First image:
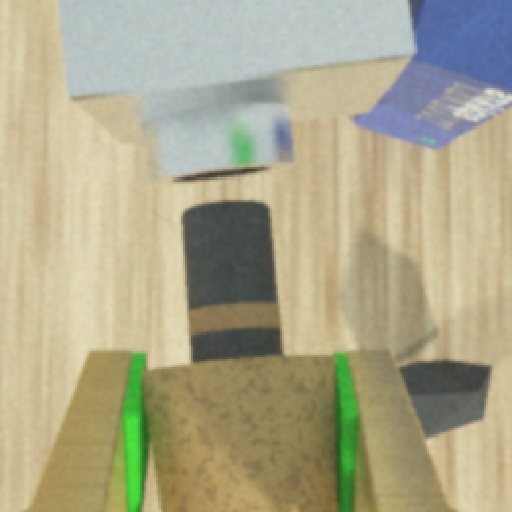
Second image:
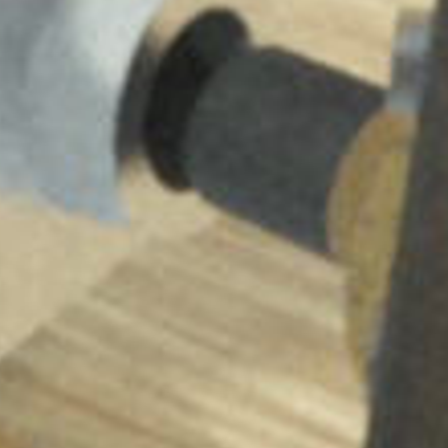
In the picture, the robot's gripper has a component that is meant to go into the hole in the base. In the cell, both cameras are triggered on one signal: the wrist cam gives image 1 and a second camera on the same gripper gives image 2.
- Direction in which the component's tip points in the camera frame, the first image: [-0.08, -0.96, 0.27]
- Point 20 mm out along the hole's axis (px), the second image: (442, 157)
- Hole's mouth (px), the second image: (202, 99)
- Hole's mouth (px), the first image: (221, 174)
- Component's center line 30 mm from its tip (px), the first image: (244, 442)
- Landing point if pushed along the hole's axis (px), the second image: (187, 110)
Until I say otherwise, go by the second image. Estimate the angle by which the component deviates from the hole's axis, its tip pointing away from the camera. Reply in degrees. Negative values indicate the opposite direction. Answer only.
6
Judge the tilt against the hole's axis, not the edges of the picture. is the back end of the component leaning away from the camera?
no
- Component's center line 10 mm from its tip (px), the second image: (351, 169)
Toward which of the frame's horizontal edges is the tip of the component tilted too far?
Toward the top edge
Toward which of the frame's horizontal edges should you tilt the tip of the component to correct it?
Toward the bottom edge
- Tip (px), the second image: (244, 124)
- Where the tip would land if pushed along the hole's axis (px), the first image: (221, 173)
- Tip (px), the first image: (225, 209)
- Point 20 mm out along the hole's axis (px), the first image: (240, 322)
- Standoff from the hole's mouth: 4.9 mm
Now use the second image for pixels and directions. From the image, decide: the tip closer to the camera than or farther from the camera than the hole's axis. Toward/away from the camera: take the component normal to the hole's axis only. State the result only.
Closer
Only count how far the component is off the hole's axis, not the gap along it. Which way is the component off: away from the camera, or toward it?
toward
